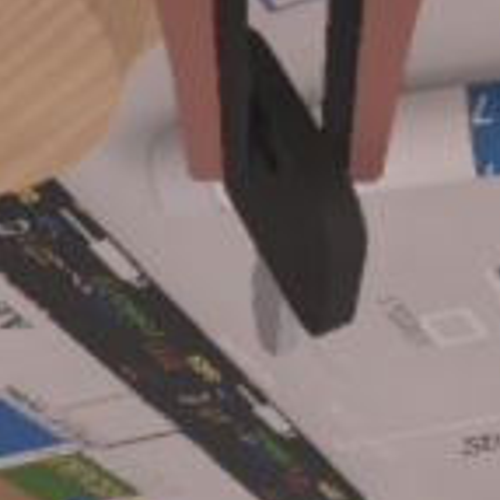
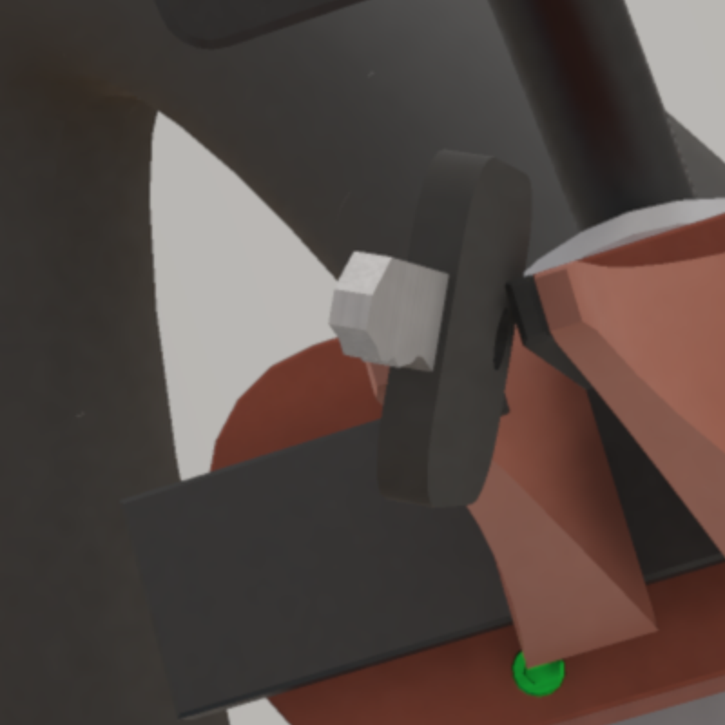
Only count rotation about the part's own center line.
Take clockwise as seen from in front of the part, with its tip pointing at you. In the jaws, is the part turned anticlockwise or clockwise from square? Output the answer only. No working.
Clockwise
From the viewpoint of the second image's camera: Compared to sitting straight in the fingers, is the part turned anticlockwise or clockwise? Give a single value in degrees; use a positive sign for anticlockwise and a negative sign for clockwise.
-27.0
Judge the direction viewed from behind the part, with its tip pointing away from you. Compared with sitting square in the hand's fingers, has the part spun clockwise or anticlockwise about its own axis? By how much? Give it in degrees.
27.0 degrees anticlockwise
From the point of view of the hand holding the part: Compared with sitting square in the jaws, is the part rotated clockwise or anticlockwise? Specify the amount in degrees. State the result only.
27.0 degrees anticlockwise
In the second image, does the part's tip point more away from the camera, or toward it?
Toward
